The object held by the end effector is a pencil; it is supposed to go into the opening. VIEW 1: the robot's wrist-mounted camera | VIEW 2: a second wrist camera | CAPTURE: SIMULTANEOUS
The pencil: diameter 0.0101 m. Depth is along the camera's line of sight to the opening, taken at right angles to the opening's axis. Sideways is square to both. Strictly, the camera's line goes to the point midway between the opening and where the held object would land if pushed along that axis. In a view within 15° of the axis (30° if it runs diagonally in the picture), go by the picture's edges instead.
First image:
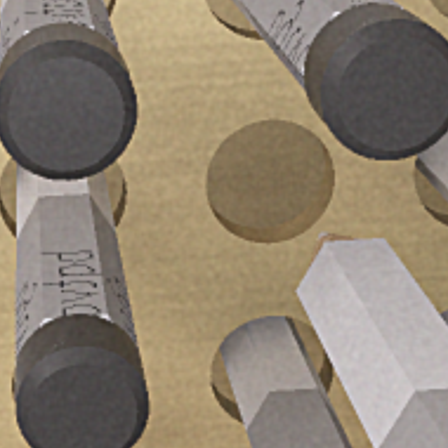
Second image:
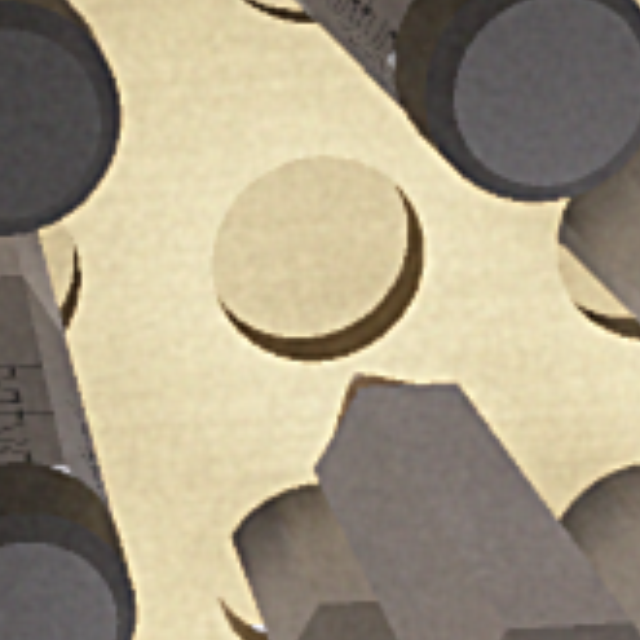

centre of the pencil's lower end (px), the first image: (323, 237)
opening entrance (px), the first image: (270, 182)
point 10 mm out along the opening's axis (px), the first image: (285, 210)
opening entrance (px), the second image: (318, 260)
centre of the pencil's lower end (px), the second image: (358, 380)
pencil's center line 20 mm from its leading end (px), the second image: (435, 507)
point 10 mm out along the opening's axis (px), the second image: (346, 303)
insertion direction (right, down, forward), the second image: [-0.02, -0.33, 0.94]
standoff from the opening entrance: 22 mm
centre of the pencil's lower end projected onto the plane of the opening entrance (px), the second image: (295, 276)
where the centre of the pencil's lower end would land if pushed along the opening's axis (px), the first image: (284, 172)
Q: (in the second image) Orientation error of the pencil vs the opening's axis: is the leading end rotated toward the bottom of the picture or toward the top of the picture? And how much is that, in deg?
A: 0 degrees
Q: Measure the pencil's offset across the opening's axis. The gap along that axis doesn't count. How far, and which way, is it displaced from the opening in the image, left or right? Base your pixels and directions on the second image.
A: 1 mm left
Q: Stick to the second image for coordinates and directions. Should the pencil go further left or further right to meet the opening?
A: right
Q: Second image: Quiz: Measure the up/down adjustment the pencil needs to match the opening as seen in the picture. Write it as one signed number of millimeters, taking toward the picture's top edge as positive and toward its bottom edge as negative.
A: +1 mm
